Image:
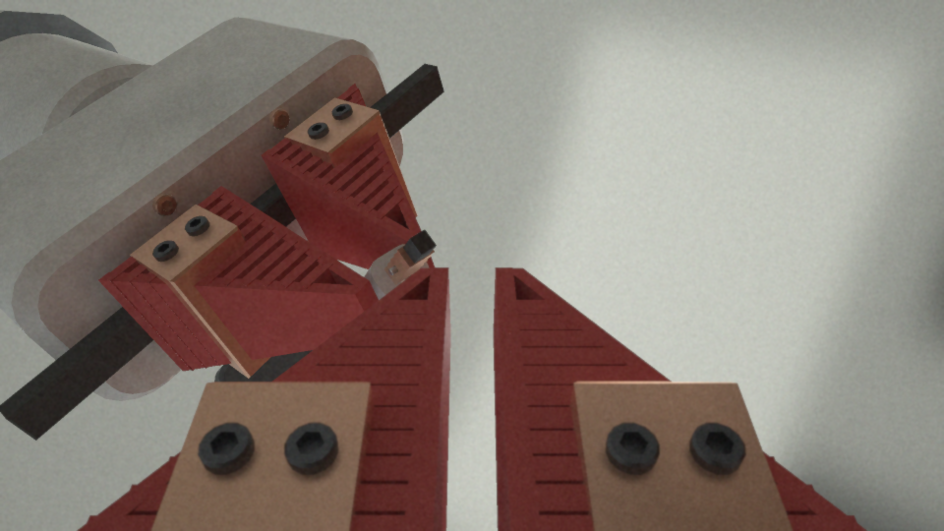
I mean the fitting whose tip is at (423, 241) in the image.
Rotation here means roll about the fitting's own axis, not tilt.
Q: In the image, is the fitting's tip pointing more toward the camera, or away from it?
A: Toward
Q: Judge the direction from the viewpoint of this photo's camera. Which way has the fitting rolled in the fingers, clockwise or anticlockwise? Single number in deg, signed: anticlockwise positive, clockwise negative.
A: -11.7
